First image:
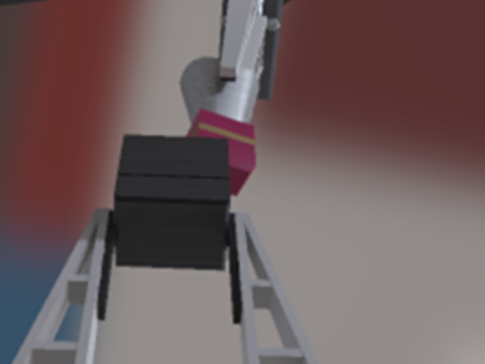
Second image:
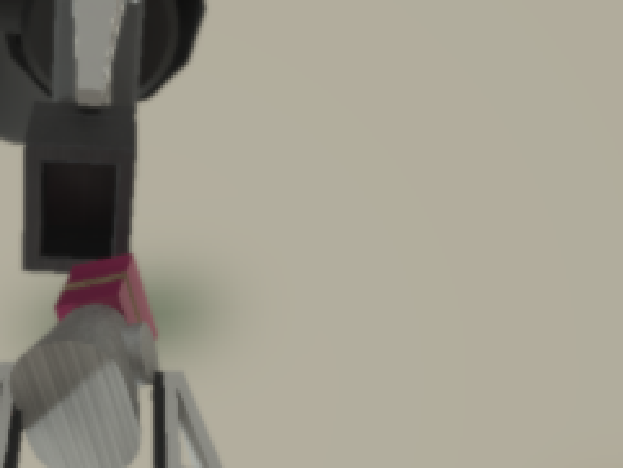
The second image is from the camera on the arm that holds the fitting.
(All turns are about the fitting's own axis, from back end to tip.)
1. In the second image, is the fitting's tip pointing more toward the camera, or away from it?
Away
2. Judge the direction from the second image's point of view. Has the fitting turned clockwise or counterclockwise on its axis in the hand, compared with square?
Counterclockwise
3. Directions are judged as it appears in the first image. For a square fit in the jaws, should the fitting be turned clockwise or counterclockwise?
Counterclockwise
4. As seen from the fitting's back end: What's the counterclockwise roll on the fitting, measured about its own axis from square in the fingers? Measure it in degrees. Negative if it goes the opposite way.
19
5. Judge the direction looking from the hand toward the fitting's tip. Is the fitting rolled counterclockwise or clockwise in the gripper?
Counterclockwise
